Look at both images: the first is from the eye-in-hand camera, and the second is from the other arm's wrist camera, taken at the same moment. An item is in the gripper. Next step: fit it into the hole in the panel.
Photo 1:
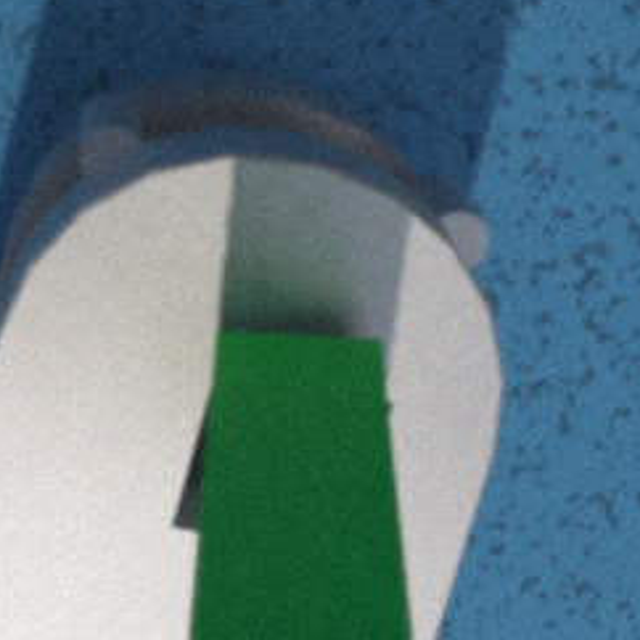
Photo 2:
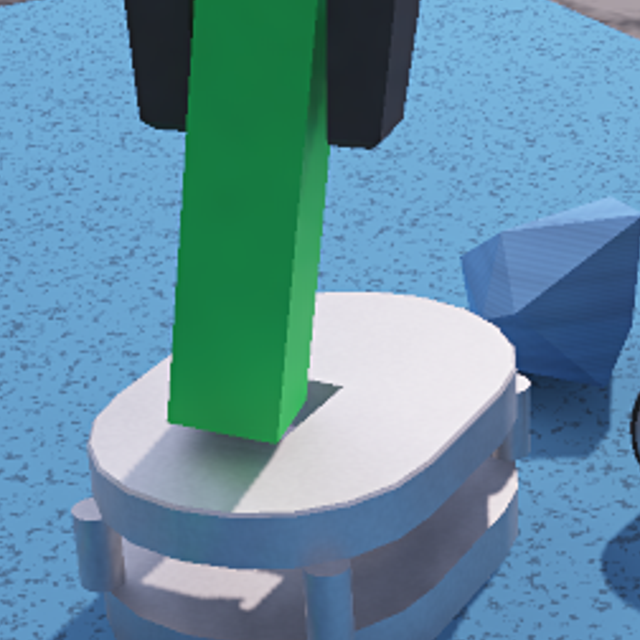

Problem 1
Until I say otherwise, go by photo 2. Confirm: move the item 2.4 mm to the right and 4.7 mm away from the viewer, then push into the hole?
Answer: No. Swing the item's rear end 8° to the left and 2° toward the viewer, pivoting on its tip. Roll it 15° clockwise, as seen from its rear end. Then make that move, and push it straight in.
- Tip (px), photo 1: (296, 409)
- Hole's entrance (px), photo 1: (281, 465)
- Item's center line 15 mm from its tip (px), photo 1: (296, 538)
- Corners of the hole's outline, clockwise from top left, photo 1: (218, 360), (394, 402), (344, 567), (170, 527)
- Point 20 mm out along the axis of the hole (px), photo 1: (320, 633)
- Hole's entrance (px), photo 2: (259, 401)
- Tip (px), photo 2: (237, 411)
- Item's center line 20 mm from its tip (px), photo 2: (251, 238)
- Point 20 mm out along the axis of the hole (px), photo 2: (246, 234)
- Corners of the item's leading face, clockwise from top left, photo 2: (200, 379), (306, 400), (277, 444), (166, 422)
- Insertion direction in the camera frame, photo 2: [0.02, 0.88, 0.48]
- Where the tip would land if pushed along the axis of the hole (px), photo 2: (238, 422)
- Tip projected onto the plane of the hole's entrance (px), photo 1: (293, 400)

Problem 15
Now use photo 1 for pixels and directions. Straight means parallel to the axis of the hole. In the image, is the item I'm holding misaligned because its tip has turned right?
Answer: Yes

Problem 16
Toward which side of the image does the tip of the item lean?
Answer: Right
